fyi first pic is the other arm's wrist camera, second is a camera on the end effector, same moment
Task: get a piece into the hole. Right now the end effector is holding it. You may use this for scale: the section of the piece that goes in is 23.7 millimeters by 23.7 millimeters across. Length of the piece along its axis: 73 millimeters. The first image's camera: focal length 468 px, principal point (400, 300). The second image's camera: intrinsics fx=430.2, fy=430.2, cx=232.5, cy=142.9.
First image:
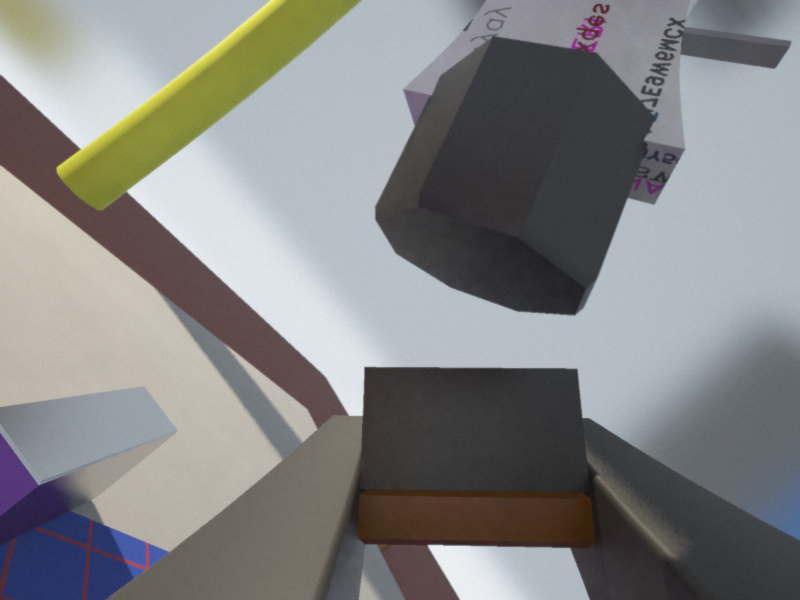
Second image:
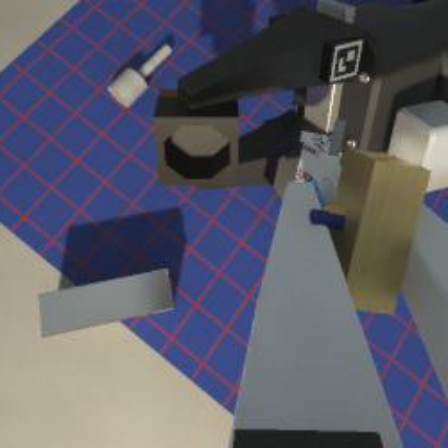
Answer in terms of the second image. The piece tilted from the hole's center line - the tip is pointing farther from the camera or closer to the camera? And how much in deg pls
farther, 23°
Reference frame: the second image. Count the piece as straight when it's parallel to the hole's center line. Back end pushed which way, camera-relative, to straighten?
Away from the camera.
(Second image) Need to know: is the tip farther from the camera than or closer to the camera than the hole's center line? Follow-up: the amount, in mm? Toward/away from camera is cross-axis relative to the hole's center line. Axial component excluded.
farther, 5.8 mm
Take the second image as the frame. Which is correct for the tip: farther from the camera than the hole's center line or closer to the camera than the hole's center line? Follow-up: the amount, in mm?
farther, 5.8 mm
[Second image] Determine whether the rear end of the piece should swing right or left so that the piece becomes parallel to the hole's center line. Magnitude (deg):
left, 7°
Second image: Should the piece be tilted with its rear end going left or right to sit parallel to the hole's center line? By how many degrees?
left, 7°
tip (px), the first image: (476, 268)
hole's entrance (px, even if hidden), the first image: (459, 381)
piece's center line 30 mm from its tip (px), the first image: (570, 50)
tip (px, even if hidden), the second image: (295, 167)
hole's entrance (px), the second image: (197, 153)
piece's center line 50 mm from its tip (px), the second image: (344, 207)
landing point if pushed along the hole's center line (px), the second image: (292, 156)
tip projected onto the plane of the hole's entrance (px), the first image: (478, 334)
